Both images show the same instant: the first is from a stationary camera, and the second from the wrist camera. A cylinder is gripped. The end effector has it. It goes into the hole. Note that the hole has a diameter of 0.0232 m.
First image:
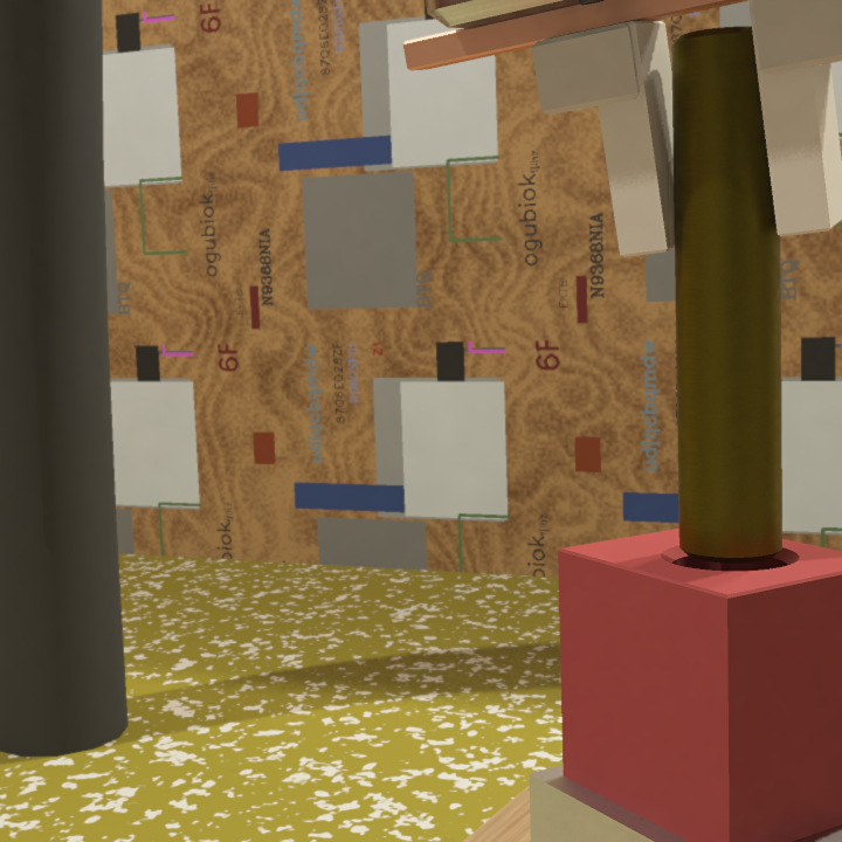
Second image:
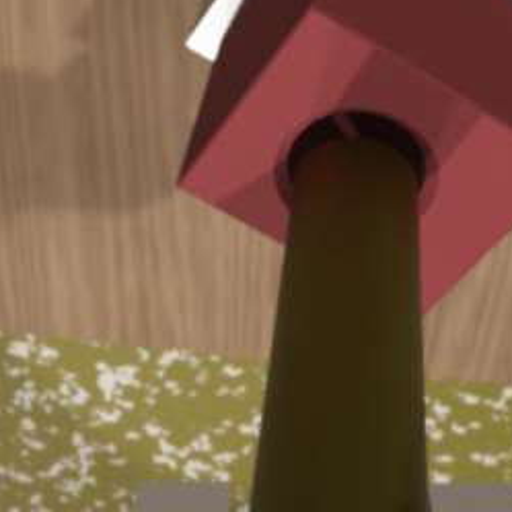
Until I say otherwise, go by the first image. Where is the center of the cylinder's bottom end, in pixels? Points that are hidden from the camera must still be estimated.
[730, 553]

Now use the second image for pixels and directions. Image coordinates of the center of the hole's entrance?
[355, 176]

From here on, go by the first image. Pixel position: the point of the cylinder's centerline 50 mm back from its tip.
[727, 306]

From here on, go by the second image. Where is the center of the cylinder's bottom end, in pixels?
[355, 182]

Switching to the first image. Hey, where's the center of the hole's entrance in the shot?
[729, 555]

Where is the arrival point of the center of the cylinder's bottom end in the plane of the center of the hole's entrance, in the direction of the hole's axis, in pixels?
[730, 554]

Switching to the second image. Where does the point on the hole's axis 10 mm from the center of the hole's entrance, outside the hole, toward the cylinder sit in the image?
[353, 216]

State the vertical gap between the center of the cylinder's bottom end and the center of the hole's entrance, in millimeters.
0.2 mm

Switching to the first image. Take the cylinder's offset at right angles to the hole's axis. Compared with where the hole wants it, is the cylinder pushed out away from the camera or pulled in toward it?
Pushed out

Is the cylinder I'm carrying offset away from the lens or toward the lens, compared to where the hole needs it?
It's offset away from the lens.

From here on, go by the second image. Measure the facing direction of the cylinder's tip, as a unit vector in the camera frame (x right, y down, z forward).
[0.09, -0.49, 0.86]

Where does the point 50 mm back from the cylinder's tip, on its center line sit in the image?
[342, 439]

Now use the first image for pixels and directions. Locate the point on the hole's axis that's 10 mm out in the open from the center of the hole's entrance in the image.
[728, 506]

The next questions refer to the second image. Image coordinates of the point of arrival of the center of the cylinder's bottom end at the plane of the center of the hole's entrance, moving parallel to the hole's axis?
[355, 182]

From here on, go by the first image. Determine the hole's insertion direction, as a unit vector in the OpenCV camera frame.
[0.04, 0.99, 0.12]

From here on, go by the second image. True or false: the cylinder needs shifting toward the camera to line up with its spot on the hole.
True

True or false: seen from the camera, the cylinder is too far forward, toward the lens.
False
